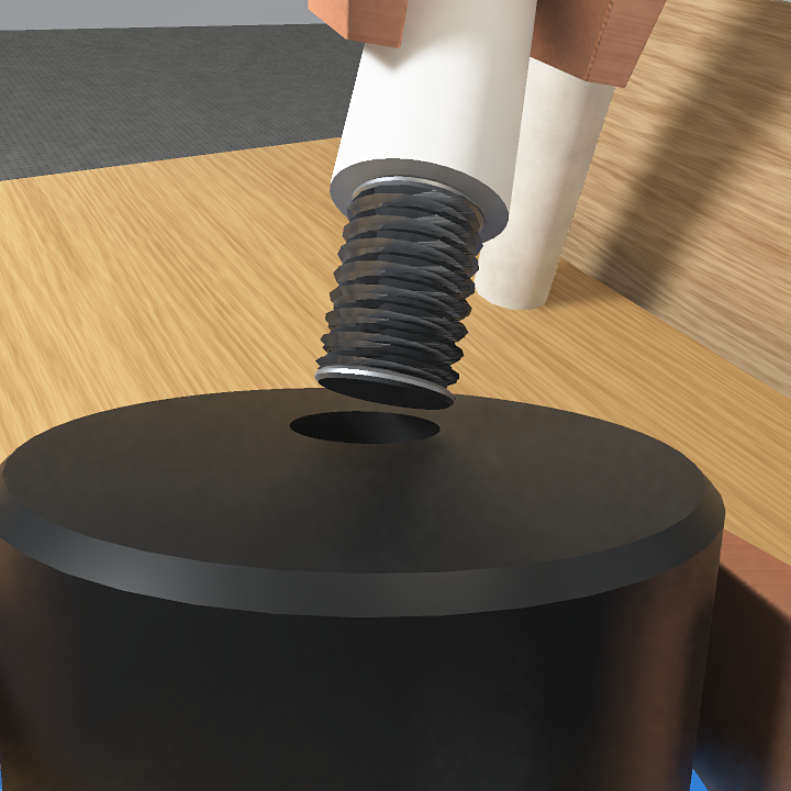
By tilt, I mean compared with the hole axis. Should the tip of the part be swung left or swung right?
It should be swung right.
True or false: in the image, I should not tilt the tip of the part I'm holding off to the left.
True
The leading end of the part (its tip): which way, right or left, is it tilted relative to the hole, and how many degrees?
Left, 9°
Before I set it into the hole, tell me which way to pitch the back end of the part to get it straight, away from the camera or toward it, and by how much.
Toward the camera by 18°
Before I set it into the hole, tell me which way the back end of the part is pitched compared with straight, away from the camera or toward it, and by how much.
Away from the camera by 18°
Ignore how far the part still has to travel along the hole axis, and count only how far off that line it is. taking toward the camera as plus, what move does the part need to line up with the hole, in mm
-1.1 mm
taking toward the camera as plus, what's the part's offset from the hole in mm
+1.1 mm
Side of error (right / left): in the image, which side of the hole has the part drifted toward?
Right
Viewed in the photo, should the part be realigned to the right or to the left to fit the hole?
Left
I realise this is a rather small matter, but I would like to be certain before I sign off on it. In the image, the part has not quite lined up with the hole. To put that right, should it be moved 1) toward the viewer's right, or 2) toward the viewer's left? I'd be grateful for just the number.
2
